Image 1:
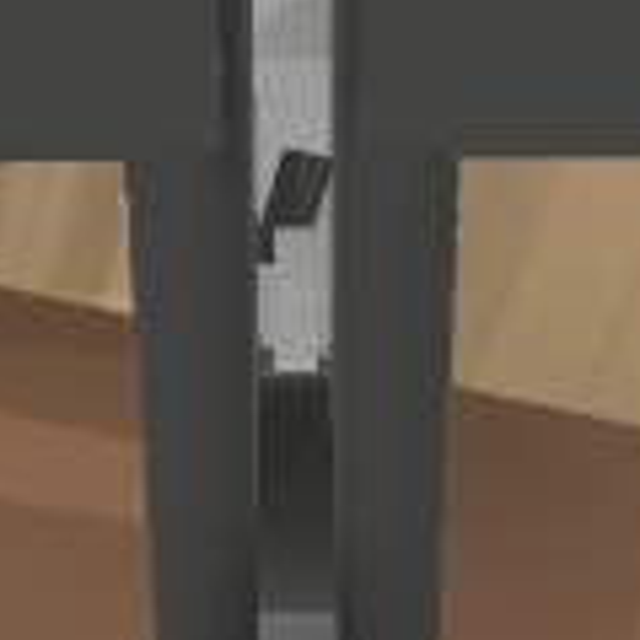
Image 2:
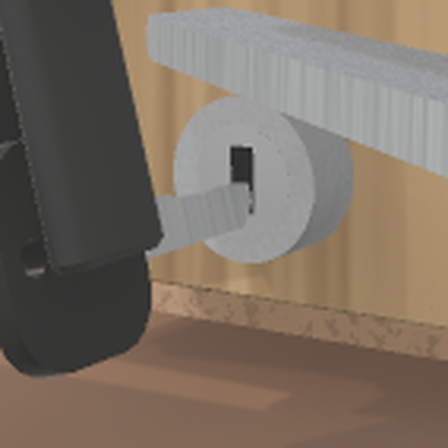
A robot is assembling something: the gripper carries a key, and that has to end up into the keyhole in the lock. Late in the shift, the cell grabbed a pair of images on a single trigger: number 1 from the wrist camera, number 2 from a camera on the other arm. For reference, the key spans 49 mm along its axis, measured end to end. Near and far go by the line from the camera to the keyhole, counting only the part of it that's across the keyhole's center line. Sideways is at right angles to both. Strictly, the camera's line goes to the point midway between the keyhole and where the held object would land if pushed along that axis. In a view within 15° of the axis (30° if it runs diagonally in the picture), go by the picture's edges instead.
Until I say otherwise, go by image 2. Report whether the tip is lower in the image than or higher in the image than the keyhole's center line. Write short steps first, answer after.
Tip at (242, 194), keyhole at (242, 179)
Gap along the axis ≈ 1.1 mm
Pushed straight in, it lands at (246, 192)
Its miss has a component of 13.9 px down in the image
Scale that way ≈ 8.3 px/mm
Offset = 13.9 / 8.3 = 1.7 mm
Answer: lower
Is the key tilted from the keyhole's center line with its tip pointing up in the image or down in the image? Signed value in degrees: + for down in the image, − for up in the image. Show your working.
Tip at (242, 194)
30 mm back along its center line: (100, 237)
If it were straight, that would be at (100, 237)
The difference has a component of 0.1 px up in the image
At about 9.22 px/mm, that's 0.1 / 9.22 = 0.0 mm
Its tail end leans asin(0.0 / 30) = 0° that way
Answer: 0
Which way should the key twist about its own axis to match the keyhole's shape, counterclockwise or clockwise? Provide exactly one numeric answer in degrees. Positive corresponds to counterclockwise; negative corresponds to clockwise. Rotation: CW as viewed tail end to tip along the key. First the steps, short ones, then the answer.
Across its tip, its midline runs from (239, 185) to (244, 203)
Matched to the keyhole, that would run from (242, 185) to (242, 203)
So it's rolled about 16° counterclockwise
Answer: -16
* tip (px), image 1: (295, 243)
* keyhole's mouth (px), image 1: (291, 210)
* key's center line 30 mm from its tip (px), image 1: (297, 568)
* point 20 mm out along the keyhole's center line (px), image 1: (293, 412)
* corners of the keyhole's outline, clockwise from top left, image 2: (231, 145), (253, 147), (253, 214), (231, 211)
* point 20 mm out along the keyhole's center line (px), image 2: (151, 206)
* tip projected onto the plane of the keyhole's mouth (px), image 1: (295, 233)
